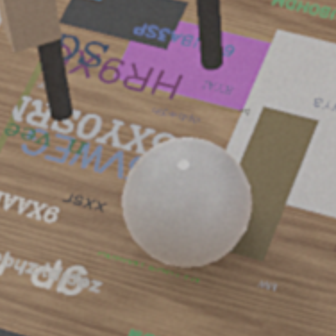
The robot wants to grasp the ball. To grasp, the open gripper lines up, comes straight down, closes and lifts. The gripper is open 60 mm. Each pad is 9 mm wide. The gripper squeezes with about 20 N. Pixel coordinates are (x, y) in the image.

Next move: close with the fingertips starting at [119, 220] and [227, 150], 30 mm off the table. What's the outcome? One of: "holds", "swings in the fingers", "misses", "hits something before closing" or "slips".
holds
